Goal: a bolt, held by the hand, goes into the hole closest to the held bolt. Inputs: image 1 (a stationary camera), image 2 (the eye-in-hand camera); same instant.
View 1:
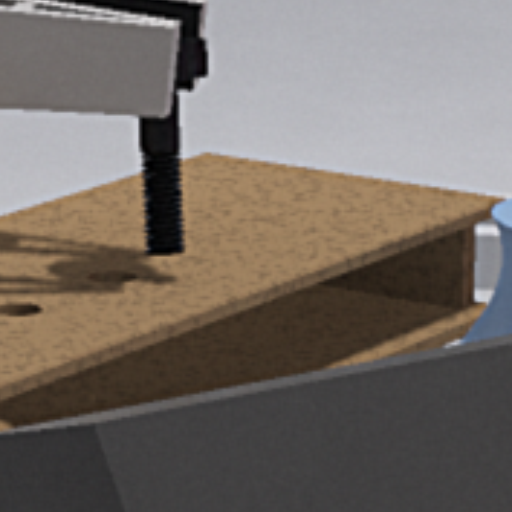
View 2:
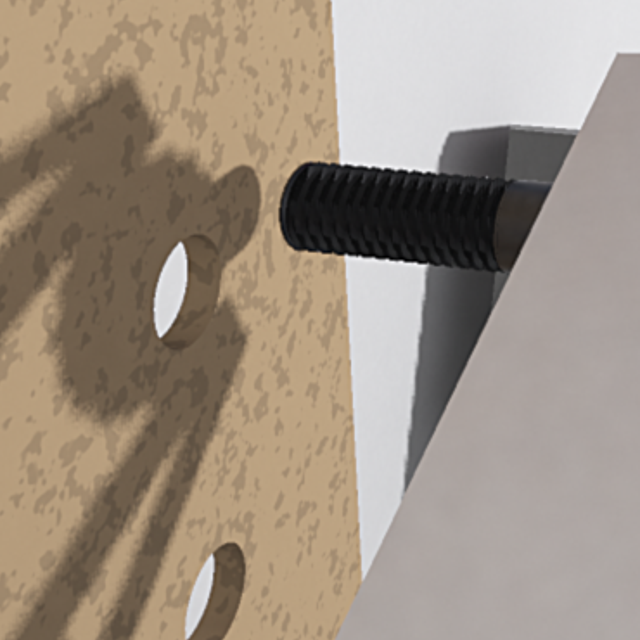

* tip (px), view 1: (165, 252)
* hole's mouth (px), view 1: (112, 277)
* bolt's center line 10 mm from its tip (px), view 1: (161, 169)
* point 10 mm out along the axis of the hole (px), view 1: (112, 195)
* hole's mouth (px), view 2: (189, 291)
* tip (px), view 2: (303, 205)
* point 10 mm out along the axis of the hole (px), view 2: (377, 312)
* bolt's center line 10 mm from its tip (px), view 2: (474, 222)
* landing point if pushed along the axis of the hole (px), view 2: (246, 199)
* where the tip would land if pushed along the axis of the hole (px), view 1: (165, 279)
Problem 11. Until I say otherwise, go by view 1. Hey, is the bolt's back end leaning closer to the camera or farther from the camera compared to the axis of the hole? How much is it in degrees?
5° farther
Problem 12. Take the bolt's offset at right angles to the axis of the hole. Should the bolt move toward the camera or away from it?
away
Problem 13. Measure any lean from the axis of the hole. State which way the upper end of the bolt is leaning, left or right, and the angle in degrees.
Left, 3 degrees
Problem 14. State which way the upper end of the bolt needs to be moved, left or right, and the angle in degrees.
Right, 3 degrees
